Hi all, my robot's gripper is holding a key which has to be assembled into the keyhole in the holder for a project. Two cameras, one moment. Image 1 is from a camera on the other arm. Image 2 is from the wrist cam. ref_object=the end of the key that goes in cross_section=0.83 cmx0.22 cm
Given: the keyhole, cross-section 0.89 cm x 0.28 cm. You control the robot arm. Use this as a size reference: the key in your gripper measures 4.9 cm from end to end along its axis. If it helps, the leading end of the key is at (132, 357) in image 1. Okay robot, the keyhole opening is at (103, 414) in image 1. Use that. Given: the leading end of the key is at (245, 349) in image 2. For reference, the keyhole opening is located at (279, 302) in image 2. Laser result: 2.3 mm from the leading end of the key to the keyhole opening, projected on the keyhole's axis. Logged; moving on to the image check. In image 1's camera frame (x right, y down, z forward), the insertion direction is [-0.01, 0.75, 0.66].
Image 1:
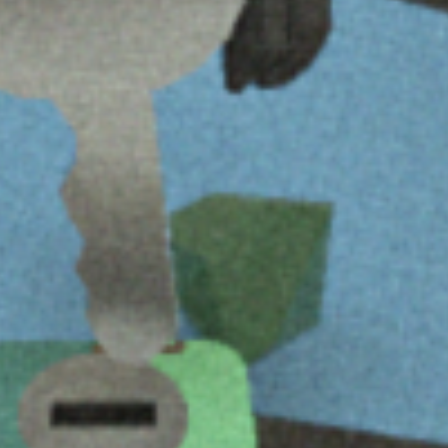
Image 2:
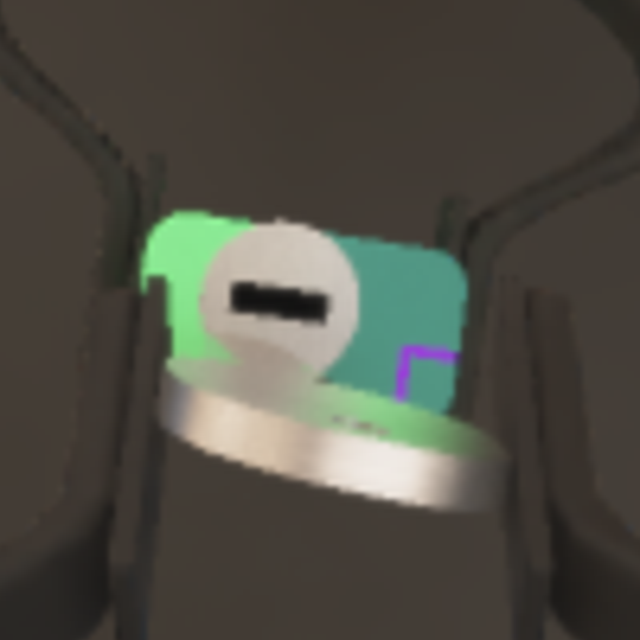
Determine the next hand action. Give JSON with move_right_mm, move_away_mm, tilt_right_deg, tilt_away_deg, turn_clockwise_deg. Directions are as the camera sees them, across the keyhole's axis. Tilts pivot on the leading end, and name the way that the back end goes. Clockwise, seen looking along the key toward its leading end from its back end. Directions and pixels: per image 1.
{"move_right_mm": -2.3, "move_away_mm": -4.6, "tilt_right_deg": 8, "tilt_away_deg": -6, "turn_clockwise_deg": -5}

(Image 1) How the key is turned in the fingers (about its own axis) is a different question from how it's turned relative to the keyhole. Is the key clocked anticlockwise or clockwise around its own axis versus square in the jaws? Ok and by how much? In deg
clockwise, 14 deg
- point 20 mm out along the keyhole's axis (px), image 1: (107, 230)
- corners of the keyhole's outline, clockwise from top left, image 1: (50, 402), (155, 402), (157, 427), (49, 427)
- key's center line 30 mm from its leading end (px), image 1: (86, 30)
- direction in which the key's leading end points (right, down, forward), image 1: [0.13, 0.81, 0.57]
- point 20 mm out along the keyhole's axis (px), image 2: (294, 297)
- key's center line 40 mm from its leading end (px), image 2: (340, 438)
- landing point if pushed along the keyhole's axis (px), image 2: (244, 349)
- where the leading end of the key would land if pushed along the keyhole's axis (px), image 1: (131, 375)

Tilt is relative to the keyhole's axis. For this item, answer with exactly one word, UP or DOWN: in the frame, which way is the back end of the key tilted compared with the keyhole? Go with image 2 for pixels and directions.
DOWN
